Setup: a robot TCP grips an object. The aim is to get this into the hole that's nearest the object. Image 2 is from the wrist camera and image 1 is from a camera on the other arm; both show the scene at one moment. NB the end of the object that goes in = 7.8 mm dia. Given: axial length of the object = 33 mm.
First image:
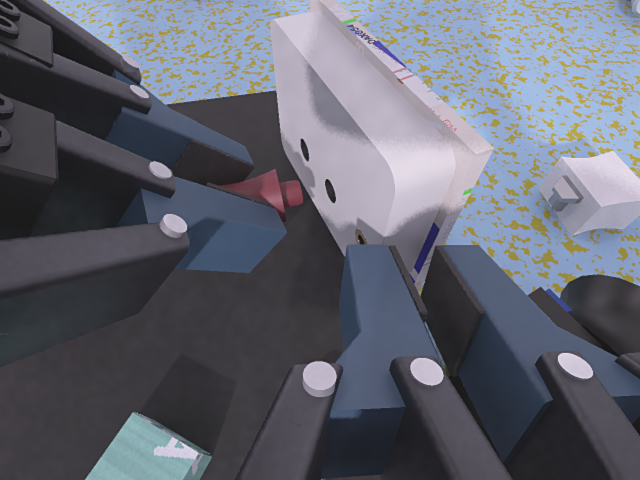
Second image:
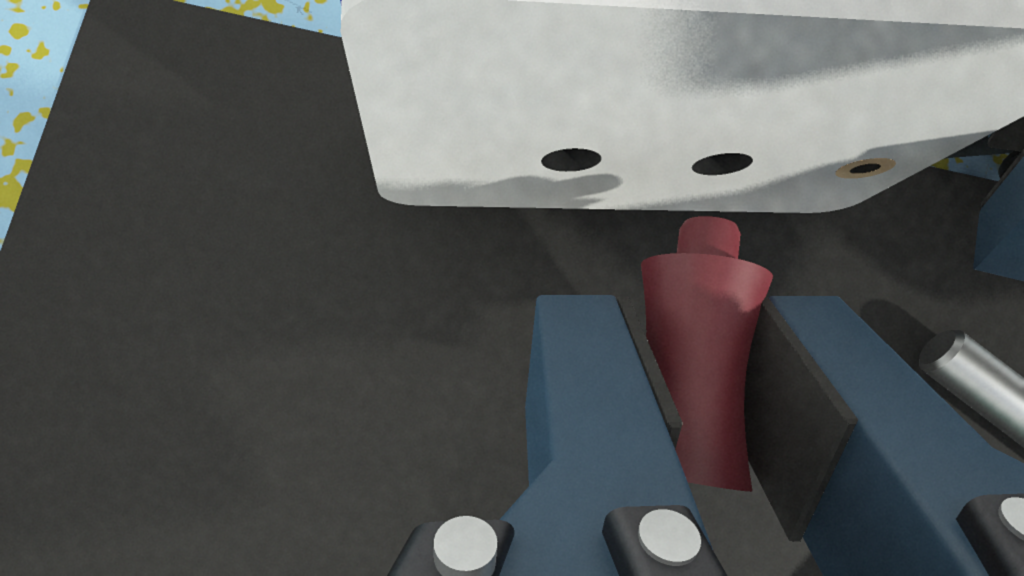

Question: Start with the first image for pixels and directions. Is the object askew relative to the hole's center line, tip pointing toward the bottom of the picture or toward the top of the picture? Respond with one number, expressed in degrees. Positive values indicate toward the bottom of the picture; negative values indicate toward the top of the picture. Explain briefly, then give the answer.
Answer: Tip at (300, 191)
10 mm back along its center line: (269, 197)
If it were straight, that would be at (270, 201)
The difference has a component of 3.9 px toward the top of the picture
At about 3.27 px/mm, that's 3.9 / 3.27 = 1.2 mm
Its back end leans asin(1.2 / 10) = 7° that way, so its tip points toward the bottom of the picture
=> +7
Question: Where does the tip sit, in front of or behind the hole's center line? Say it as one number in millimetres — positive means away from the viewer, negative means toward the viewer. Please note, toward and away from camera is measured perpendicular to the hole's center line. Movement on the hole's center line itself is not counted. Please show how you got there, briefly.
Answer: The first image: tip at (300, 191), hole at (330, 191)
The second image: tip at (710, 225), hole at (721, 164)
Let g be the gap along the axis, d the offset away from the first image's camera, and s the offset downward in the first image
s ≈ -2.7 mm
In the first image it looks 8.9 mm out along the axis: 0.95 g + 0.31 d = 8.9
In the second image it looks -2.1 mm across the axis (right is positive): -0.91 d + 0.42 s = -2.1
Solving: g = 9.0 mm, d = 1.1 mm
=> +1.1
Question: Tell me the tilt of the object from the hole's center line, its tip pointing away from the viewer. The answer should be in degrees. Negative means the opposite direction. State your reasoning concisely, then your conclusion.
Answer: If it were straight, the object would be seen about 77° from end-on
It's seen about 85° from end-on
Its back end leans 85 - 77 = 8° away from the viewer, so its tip points toward the viewer
=> -8
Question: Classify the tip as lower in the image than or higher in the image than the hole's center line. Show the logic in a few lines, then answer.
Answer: Tip at (300, 191), hole at (330, 191)
Gap along the axis ≈ 9.0 mm
Pushed straight in, it lands at (326, 183)
Its miss has a component of 8.5 px toward the top of the picture
Scale that way ≈ 3.16 px/mm
Offset = 8.5 / 3.16 = 2.7 mm
=> Higher
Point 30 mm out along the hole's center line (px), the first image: (239, 221)
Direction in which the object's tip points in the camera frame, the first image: [0.97, -0.21, 0.11]
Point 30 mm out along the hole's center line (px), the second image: (741, 384)
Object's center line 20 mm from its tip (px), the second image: (693, 373)
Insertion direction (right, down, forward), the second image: [-0.02, -0.98, 0.20]
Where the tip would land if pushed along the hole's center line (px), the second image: (705, 161)
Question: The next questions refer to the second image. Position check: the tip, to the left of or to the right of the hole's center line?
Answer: Left
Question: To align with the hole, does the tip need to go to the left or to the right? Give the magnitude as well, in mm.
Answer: 2.1 mm right
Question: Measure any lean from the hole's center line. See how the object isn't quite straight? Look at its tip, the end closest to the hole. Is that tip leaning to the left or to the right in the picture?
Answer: Right
